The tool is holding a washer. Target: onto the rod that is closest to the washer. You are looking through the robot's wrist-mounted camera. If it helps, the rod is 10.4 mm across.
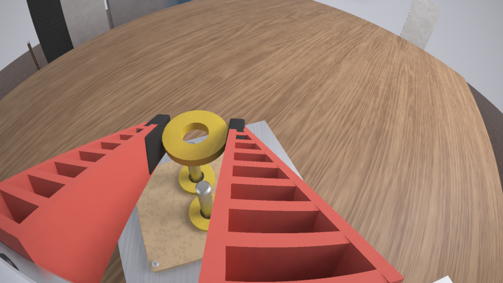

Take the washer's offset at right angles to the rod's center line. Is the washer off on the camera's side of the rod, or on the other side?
the other side

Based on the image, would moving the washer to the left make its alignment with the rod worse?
No

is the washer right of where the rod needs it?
yes
